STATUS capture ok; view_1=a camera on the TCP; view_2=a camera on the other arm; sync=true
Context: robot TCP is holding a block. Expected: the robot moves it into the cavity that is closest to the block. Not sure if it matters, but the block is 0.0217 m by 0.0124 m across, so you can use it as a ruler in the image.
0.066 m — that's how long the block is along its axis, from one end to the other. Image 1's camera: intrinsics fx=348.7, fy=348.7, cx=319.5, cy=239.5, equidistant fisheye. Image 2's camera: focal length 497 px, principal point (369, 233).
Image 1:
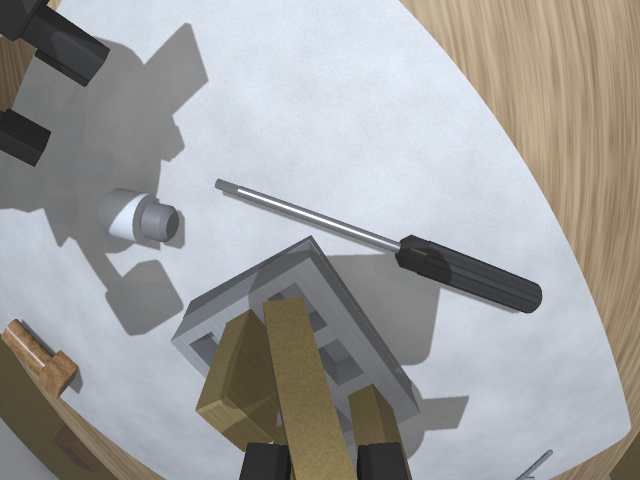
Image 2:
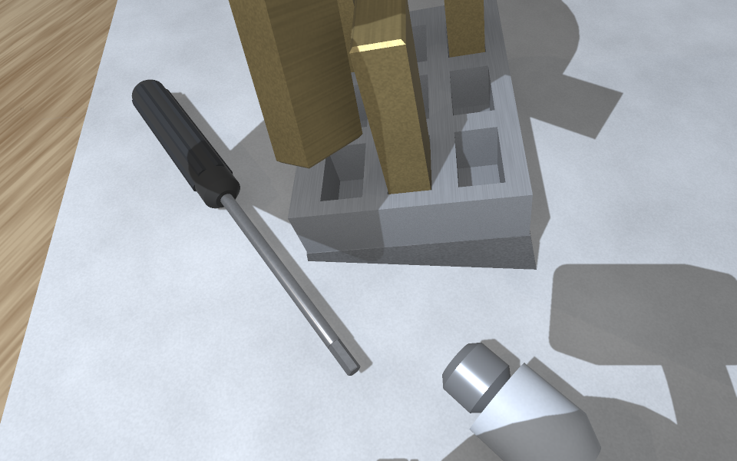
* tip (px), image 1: (283, 320)
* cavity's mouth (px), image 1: (297, 312)
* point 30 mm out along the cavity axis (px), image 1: (295, 360)
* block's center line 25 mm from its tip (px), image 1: (298, 386)
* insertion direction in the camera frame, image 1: [-0.04, -0.31, 0.95]
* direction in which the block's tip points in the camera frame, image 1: [-0.23, -0.59, 0.78]
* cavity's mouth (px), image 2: (343, 171)
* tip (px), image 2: (321, 150)
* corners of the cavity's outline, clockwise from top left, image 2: (327, 147), (365, 143), (362, 197), (320, 201)
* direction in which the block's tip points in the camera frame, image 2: [0.17, 0.83, 0.53]
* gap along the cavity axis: 18.7 mm
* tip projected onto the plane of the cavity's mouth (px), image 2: (338, 193)
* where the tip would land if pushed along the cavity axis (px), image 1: (286, 294)

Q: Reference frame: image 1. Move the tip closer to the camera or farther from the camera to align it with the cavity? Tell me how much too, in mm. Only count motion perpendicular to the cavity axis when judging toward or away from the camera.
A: 7.5 mm farther

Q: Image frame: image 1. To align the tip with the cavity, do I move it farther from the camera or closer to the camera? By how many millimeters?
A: 7.5 mm farther

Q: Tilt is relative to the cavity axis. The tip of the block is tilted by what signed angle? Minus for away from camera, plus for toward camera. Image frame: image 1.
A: +18°

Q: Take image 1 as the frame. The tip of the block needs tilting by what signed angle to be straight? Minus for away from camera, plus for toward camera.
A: -18°

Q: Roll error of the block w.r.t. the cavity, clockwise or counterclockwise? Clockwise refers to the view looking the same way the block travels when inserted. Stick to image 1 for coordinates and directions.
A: clockwise

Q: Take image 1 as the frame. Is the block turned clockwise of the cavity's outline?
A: Yes.

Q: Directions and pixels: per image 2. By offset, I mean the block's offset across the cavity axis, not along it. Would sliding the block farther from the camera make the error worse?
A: No

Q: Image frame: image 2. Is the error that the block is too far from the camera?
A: No
